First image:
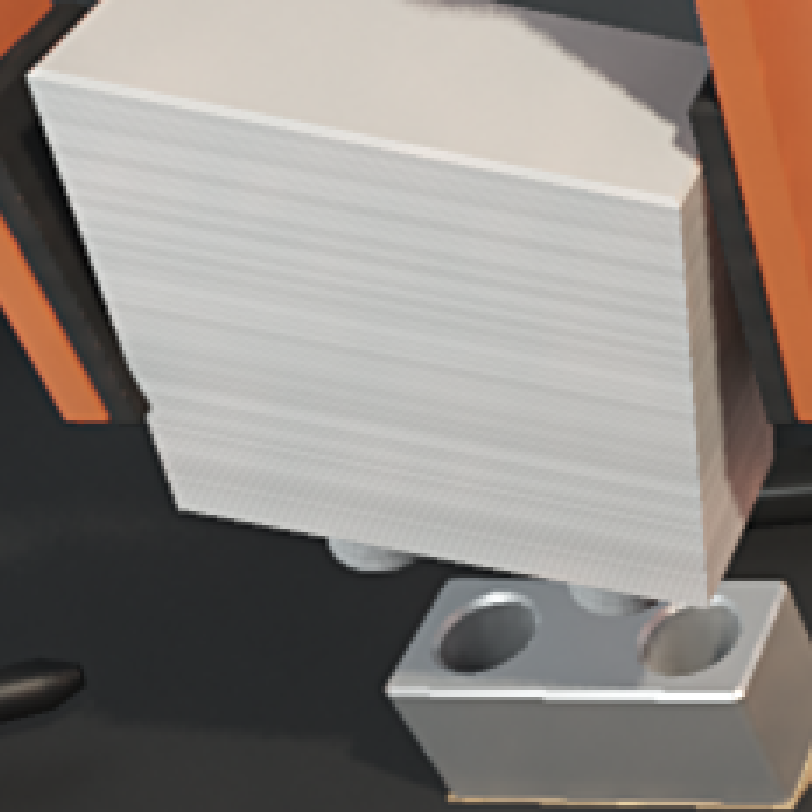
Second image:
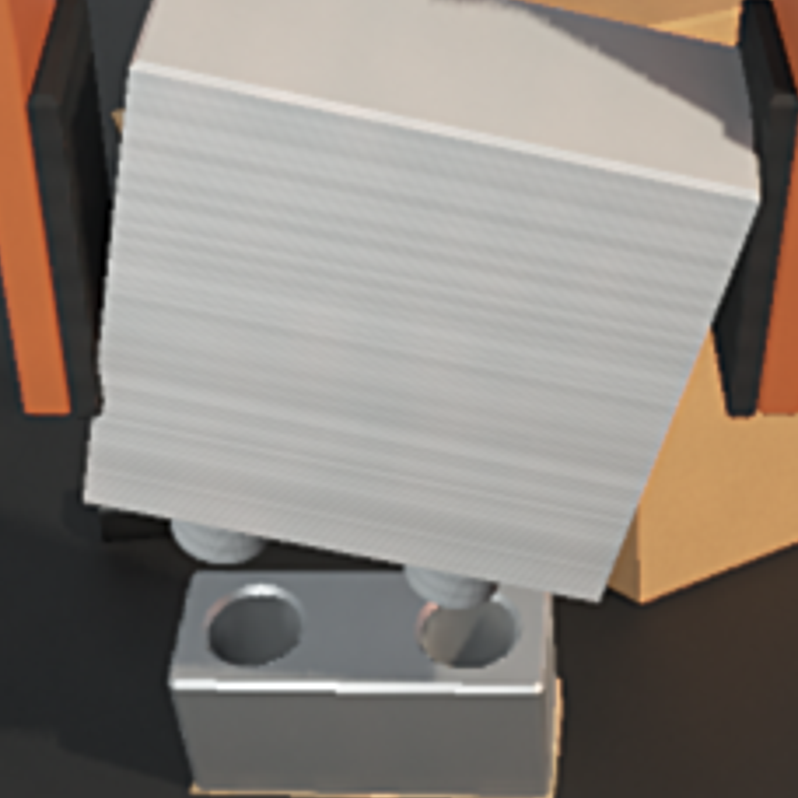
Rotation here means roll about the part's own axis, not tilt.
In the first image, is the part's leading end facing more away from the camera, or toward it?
Away
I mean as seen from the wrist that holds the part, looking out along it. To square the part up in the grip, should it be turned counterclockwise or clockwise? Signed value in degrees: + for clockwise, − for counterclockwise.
-5
